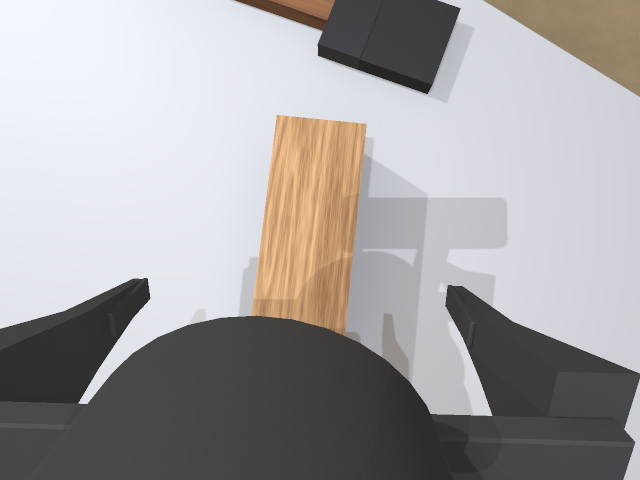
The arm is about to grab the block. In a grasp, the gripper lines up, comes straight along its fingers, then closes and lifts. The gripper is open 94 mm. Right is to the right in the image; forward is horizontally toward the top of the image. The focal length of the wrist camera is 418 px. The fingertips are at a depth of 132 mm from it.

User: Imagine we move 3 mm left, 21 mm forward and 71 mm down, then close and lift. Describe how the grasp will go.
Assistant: It's held firmly, and lifts cleanly.

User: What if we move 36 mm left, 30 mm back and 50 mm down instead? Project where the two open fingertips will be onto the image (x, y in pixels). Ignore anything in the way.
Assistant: [113, 357] and [330, 362]

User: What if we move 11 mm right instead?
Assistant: [182, 288] and [480, 295]

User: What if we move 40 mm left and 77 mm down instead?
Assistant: [137, 287] and [323, 291]
